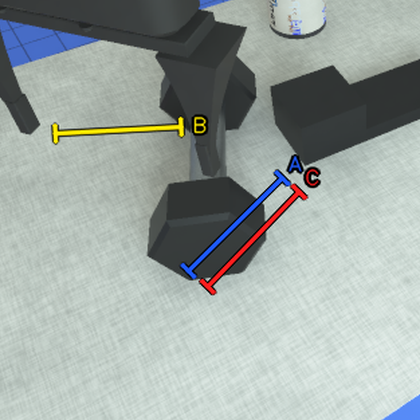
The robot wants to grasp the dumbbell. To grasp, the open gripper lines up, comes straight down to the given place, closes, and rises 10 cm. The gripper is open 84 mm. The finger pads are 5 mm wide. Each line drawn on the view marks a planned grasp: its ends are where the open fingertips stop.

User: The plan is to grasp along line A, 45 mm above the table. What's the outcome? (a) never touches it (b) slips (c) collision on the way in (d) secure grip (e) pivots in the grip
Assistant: b
